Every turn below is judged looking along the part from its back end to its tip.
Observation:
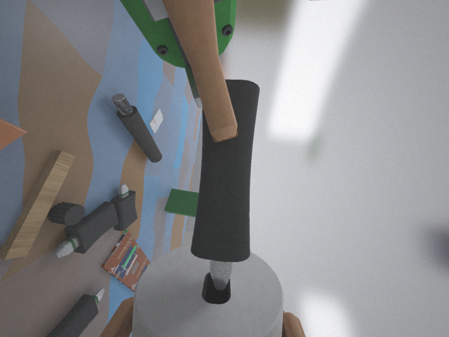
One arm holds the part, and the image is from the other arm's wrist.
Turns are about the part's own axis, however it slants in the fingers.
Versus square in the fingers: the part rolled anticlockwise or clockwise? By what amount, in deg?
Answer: 5° clockwise
